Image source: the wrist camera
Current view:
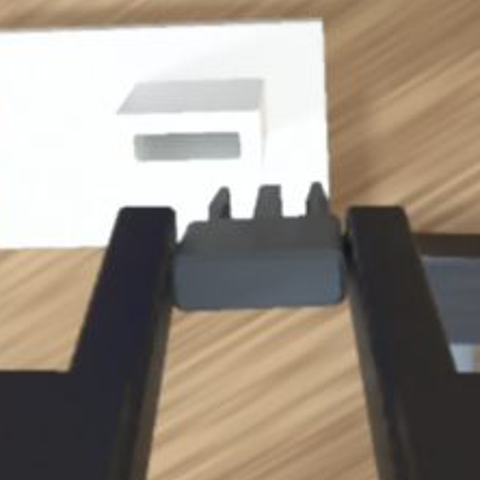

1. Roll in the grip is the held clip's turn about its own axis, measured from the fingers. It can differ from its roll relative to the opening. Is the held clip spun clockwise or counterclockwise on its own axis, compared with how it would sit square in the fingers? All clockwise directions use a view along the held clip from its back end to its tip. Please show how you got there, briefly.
Across its tip, its midline runs from (220, 200) to (322, 194)
Square in the fingers, that would run from (219, 196) to (323, 198)
So it's rolled about 4° counterclockwise
=> counterclockwise
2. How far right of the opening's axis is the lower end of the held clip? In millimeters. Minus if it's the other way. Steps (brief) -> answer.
Tip at (271, 197), opening at (187, 146)
Gap along the axis ≈ 15.4 mm
Pushed straight in, it lands at (274, 170)
Its miss has a component of 90.4 px right
Scale that way ≈ 5.05 px/mm
Offset = 90.4 / 5.05 = 17.9 mm
=> 17.9
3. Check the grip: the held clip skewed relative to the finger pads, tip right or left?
right
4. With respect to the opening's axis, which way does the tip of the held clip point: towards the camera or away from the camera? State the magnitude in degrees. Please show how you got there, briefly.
Tip at (271, 197)
30 mm back along its center line: (262, 249)
If it were straight, that would be at (263, 264)
The difference has a component of 14.5 px towards the camera
At about 6.06 px/mm, that's 14.5 / 6.06 = 2.4 mm
Its back end leans asin(2.4 / 30) = 5° that way, so its tip points away from the camera
=> away, 5°
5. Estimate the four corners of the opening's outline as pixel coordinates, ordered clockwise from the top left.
(131, 133), (241, 130), (242, 160), (133, 163)
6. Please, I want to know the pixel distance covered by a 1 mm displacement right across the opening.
5.0
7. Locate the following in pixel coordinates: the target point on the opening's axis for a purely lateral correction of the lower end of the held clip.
(177, 171)
